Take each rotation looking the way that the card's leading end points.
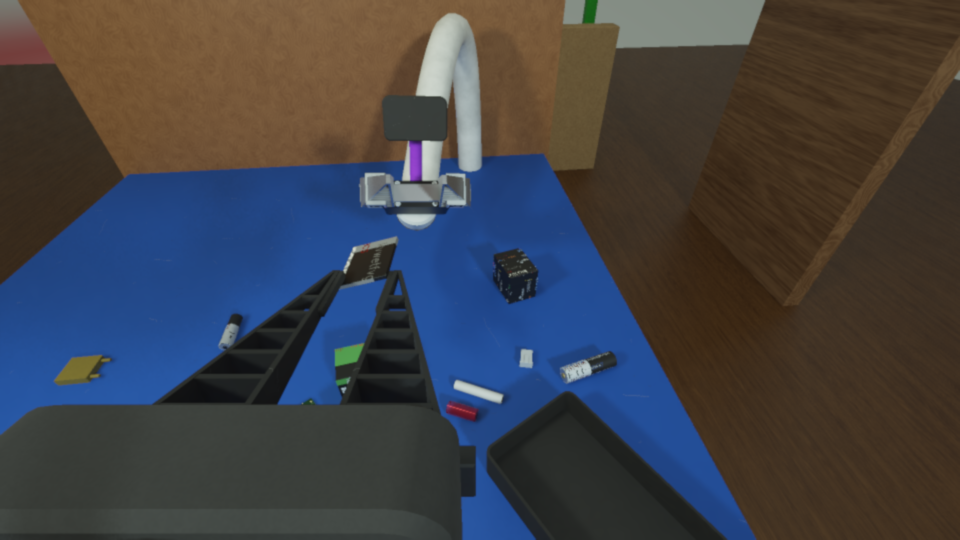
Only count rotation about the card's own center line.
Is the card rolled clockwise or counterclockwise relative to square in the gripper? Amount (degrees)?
Counterclockwise, 16°
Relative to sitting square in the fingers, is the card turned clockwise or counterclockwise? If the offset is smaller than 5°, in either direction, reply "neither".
Counterclockwise
